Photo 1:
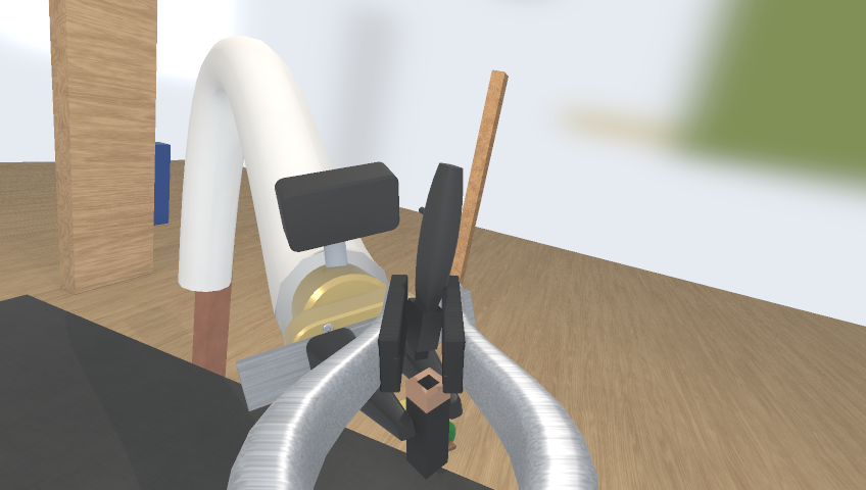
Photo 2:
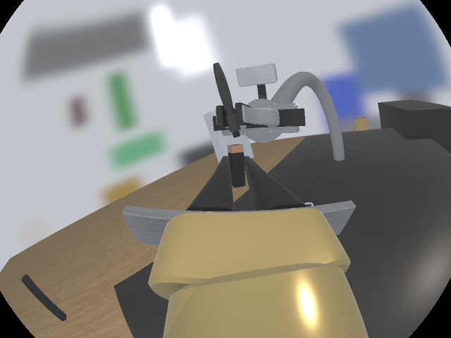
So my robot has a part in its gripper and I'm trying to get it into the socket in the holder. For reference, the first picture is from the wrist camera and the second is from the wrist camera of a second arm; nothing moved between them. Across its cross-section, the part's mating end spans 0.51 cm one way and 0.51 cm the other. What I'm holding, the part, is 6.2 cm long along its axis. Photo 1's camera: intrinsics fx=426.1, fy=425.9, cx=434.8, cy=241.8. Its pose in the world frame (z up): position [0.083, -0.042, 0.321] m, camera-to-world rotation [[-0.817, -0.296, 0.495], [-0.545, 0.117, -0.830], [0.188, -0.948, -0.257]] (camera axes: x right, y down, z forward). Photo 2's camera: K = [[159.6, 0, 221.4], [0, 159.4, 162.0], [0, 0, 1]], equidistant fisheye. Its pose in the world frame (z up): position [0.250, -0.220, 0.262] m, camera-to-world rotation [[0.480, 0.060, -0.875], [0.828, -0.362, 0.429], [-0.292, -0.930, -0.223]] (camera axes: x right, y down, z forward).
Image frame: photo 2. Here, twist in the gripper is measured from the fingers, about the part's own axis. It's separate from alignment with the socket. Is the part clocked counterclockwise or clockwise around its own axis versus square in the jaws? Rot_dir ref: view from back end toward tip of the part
counterclockwise

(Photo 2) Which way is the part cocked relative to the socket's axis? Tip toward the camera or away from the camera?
away

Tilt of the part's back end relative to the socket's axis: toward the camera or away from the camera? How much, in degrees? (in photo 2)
toward, 3°

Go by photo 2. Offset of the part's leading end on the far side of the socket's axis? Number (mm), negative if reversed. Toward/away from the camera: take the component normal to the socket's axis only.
-5.5

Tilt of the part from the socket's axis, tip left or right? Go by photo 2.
right

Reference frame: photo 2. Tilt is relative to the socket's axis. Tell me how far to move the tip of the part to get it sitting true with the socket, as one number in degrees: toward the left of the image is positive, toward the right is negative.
11°

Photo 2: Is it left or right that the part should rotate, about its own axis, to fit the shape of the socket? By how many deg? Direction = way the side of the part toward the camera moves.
right, 14°

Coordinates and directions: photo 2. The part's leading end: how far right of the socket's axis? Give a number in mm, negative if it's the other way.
1.9

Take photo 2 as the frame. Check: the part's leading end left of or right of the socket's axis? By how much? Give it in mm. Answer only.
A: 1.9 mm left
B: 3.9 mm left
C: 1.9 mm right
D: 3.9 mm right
C

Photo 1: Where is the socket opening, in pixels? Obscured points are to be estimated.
[428, 382]

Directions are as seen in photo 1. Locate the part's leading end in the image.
[417, 355]

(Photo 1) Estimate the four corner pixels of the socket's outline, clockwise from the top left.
[416, 381], [428, 374], [439, 382], [427, 390]

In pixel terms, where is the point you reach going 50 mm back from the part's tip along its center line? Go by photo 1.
[443, 205]

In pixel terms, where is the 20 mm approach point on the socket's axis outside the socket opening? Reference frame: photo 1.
[428, 329]

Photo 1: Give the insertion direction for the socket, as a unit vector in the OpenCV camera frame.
[-0.02, 0.92, 0.39]

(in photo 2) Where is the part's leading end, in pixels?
[236, 136]

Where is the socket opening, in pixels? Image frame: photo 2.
[235, 144]

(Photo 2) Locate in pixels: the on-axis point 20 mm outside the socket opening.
[233, 120]

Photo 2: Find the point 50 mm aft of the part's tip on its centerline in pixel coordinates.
[219, 77]

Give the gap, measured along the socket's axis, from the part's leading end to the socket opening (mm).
6.8 mm

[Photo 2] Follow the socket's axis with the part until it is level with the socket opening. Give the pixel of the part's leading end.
[237, 145]

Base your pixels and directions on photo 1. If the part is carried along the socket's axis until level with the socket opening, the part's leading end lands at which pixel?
[417, 372]

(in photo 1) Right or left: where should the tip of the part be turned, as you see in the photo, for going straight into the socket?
right

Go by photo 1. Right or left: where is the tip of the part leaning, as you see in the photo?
left
